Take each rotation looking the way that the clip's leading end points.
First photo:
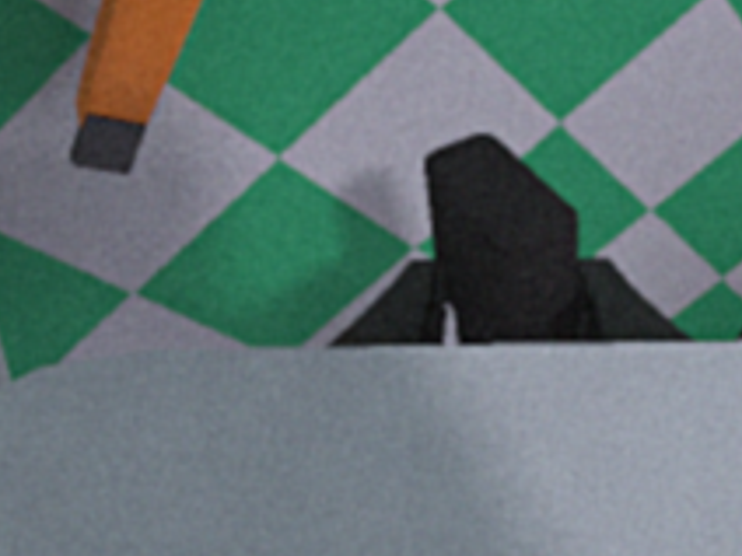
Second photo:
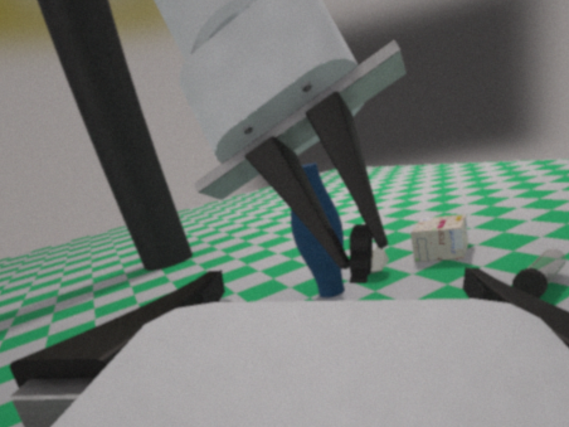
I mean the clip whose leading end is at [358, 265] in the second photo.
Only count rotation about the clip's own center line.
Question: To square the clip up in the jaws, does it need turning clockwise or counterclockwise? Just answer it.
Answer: Clockwise
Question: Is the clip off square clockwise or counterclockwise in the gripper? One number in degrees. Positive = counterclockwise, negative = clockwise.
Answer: 31
